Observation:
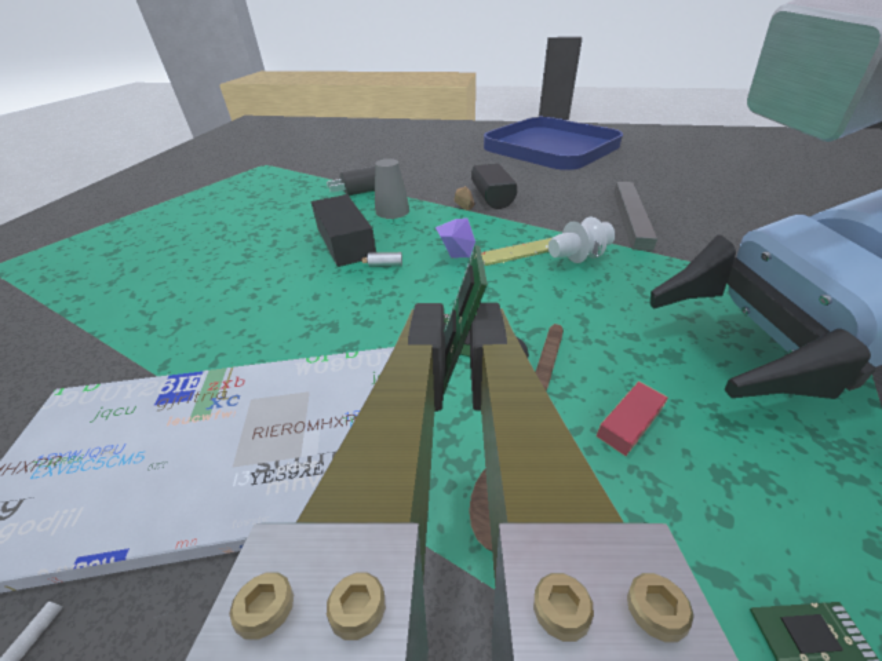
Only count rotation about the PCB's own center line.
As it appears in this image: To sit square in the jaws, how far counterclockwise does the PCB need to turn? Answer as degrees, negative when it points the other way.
18.8

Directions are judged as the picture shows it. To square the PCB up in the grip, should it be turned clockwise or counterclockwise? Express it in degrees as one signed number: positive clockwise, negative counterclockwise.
-18.8

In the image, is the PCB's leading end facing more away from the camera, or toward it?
Away

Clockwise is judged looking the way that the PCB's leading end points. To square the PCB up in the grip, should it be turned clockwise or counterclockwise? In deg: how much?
Counterclockwise, 18.8°
